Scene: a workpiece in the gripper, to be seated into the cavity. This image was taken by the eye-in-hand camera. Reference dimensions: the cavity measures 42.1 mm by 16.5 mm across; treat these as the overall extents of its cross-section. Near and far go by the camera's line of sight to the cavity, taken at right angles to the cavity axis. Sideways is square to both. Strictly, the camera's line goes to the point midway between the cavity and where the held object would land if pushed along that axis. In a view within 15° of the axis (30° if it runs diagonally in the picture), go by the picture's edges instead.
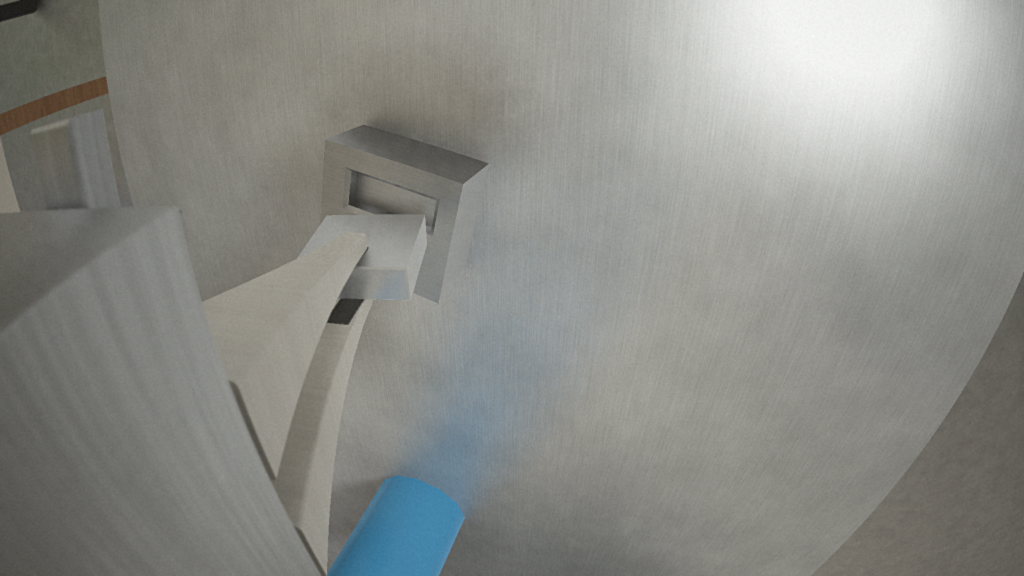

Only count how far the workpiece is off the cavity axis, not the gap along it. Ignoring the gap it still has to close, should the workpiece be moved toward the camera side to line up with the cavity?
No

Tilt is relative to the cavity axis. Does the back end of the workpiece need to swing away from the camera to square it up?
Yes

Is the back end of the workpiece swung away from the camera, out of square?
No

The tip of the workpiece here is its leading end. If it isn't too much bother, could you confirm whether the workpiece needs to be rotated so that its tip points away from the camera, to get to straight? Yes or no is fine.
No

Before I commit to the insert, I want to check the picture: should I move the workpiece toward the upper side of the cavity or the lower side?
Move it toward the upper side in the picture.

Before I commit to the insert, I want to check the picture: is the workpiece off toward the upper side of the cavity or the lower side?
It's off toward the lower side in the picture.

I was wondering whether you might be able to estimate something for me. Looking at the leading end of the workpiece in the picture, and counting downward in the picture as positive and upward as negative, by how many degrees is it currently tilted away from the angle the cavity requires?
-13°

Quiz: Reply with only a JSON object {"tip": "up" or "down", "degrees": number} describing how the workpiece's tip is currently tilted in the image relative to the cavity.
{"tip": "up", "degrees": 13}

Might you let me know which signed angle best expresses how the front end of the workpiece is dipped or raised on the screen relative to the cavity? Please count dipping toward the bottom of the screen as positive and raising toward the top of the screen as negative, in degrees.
-13°

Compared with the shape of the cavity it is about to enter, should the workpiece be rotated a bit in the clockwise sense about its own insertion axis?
Yes

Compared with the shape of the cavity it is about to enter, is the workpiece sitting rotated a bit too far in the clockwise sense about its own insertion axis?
No

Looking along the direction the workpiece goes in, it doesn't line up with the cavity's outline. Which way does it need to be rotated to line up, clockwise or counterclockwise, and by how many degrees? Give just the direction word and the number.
clockwise 12
